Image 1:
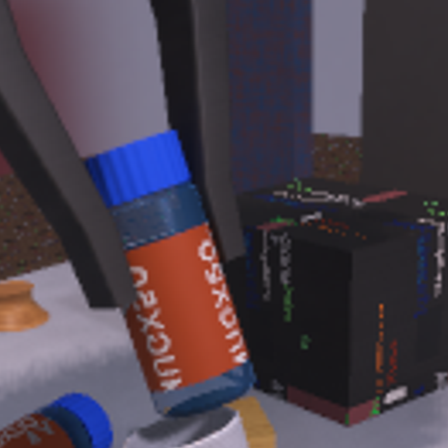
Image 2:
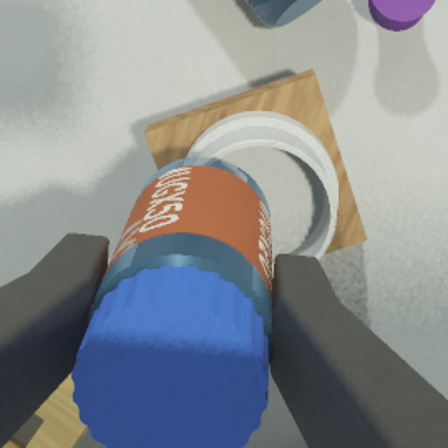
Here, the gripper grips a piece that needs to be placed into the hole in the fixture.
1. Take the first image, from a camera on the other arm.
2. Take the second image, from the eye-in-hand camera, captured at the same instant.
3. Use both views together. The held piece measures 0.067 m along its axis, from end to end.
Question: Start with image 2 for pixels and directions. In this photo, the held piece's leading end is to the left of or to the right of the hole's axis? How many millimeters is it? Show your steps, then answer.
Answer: Leading end at (202, 219), hole at (259, 216)
Gap along the axis ≈ 3.1 mm
Pushed straight in, it lands at (203, 215)
Its miss has a component of 56.2 px to the left
Scale that way ≈ 4.83 px/mm
Offset = 56.2 / 4.83 = 11.6 mm
=> left, 11.6 mm

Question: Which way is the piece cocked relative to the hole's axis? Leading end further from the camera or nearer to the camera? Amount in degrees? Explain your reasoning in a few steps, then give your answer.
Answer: If it were straight, the piece would be seen about 16° from end-on
It's seen about 20° from end-on
Its back end leans 20 - 16 = 4° further from the camera, so its leading end points nearer to the camera
=> nearer, 4 deg

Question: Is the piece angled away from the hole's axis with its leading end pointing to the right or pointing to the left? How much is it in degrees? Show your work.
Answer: Leading end at (202, 219)
50 mm back along its center line: (181, 332)
If it were straight, that would be at (188, 313)
The difference has a component of 6.8 px to the left
At about 6.64 px/mm, that's 6.8 / 6.64 = 1.0 mm
Its back end leans asin(1.0 / 50) = 1° that way, so its leading end points to the right
=> right, 1 deg
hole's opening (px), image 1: (179, 429)
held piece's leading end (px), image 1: (207, 401)
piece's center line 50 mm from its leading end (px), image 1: (146, 215)
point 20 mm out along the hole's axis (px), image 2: (261, 245)
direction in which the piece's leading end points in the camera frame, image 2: [0.02, -0.36, 0.93]
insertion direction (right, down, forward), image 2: [-0.01, -0.29, 0.96]
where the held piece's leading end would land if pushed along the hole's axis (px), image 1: (210, 411)
